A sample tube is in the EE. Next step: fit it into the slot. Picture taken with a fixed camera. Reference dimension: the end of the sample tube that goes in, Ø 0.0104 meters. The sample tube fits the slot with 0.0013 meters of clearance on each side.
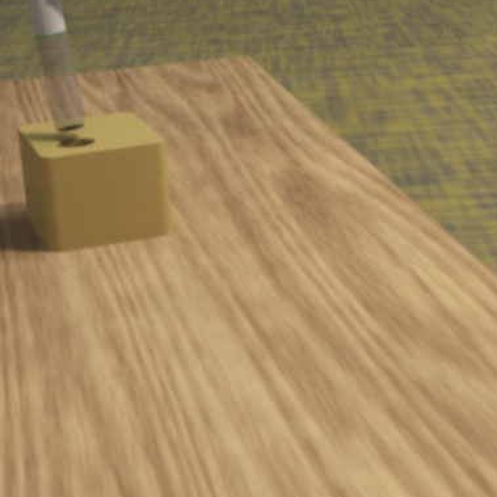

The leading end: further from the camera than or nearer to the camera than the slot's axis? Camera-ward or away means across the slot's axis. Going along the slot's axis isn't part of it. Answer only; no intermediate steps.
Further
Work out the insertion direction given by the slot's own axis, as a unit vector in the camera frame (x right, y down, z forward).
[0.07, 0.96, 0.27]
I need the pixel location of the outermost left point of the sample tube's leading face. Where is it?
[57, 130]
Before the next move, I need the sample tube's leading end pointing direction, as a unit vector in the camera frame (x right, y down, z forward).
[0.18, 0.95, 0.25]
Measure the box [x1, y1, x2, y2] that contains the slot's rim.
[55, 137, 93, 147]
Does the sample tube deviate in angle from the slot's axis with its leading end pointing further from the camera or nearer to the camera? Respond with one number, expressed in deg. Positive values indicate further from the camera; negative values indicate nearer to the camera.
-2
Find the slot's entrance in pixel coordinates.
[74, 142]
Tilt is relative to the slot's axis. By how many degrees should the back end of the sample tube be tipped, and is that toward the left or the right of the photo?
6°, toward the right.
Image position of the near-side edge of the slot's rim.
[75, 147]
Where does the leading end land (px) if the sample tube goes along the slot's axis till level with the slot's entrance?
[72, 137]
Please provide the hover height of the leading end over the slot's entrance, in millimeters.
3.3 mm
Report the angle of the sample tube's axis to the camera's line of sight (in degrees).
79°
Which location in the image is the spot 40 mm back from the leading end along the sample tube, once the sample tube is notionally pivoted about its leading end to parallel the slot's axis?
[59, 11]
